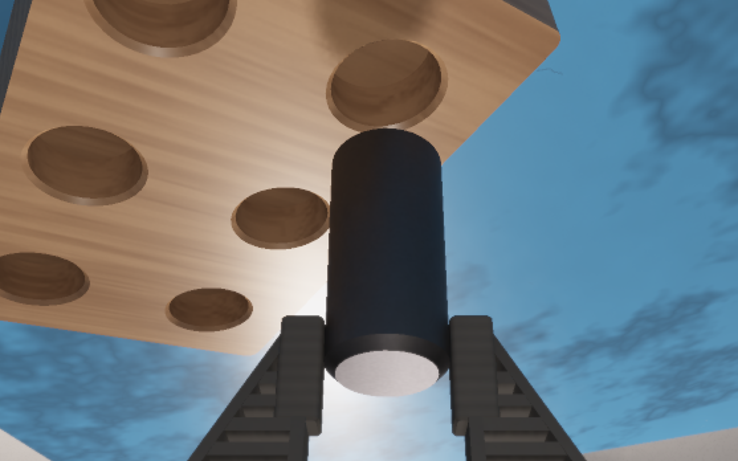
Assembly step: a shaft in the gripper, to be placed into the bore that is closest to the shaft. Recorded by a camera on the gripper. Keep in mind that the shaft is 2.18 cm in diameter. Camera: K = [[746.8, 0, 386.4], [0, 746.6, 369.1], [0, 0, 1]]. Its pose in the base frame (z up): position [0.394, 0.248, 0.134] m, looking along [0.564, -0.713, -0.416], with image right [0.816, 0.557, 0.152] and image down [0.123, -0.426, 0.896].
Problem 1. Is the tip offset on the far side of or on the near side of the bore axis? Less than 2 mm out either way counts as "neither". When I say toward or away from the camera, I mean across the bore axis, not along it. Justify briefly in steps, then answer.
Tip at [386, 160], bore at [387, 90]
Gap along the axis ≈ 11.5 mm
Pushed straight in, it lands at [378, 117]
Its miss has a component of 24.7 px to the far side
Scale that way ≈ 3.63 px/mm
Offset = 24.7 / 3.63 = 6.8 mm
Answer: far side
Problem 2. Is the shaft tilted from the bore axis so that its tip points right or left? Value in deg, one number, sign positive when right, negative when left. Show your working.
Tip at [386, 160]
30 mm back along its center line: [386, 287]
If it were straight, that would be at [411, 288]
The difference has a component of 23.8 px left
At about 5.48 px/mm, that's 23.8 / 5.48 = 4.3 mm
Its rear end leans asin(4.3 / 30) = 8° that way, so its tip points right
Answer: 8
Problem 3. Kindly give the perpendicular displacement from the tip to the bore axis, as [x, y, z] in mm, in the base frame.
[-2.4, 7.0, 0.0]
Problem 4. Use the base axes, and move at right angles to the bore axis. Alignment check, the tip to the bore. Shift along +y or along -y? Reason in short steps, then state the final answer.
Move right ≈ 2.9 mm, along [0.74, 0.67, 0.00]
Move to the far side ≈ -6.8 mm, along [0.67, -0.74, 0.00]
y: 2.9 × 0.67 + -6.8 × -0.74 = 7.0 mm
Answer: +y
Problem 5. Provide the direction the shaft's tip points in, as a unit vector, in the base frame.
[0.14, 0.06, -0.99]
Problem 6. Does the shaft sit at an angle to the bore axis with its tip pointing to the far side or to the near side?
far side
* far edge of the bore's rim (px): [394, 128]
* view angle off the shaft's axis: 48°
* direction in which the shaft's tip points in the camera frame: [0.00, -0.89, 0.45]
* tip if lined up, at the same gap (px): [396, 134]
